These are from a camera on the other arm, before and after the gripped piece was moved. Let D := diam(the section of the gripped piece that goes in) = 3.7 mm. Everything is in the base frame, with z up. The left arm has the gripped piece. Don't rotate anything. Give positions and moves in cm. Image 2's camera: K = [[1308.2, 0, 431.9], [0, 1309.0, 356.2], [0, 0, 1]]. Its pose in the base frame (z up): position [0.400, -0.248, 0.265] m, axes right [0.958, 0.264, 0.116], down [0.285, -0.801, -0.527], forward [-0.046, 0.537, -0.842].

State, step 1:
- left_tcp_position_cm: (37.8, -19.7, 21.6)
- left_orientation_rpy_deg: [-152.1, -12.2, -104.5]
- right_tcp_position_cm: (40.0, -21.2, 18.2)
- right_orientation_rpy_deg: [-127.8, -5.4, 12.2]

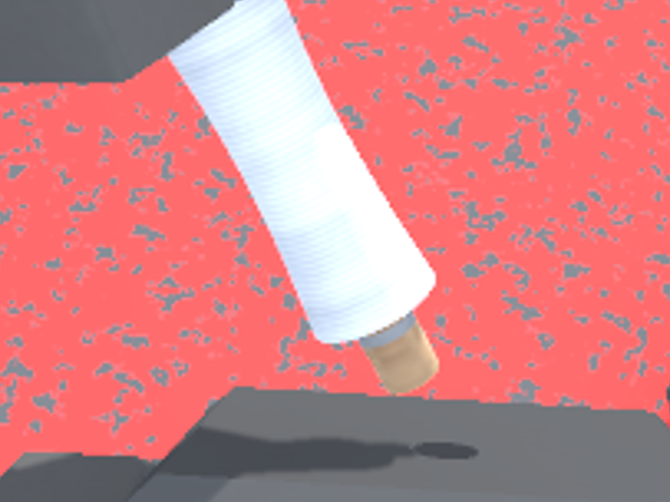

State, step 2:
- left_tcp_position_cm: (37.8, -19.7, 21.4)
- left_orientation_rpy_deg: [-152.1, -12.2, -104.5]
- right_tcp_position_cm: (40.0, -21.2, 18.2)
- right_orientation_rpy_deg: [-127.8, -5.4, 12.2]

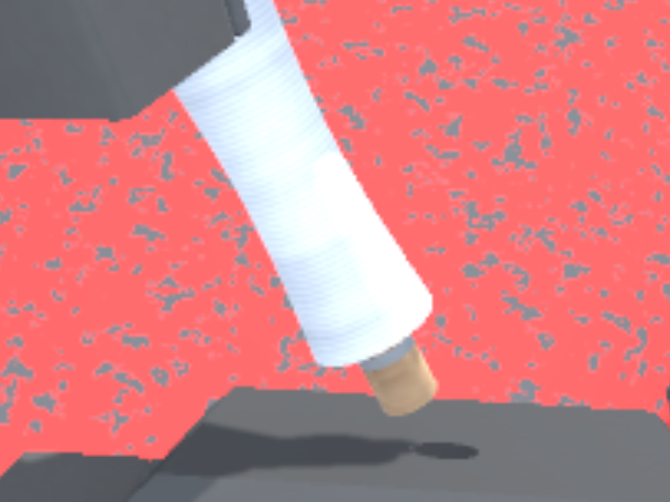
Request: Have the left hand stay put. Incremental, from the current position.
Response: (0.0, 0.0, 0.0)

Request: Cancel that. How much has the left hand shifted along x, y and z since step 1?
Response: (0.0, 0.0, -0.2)
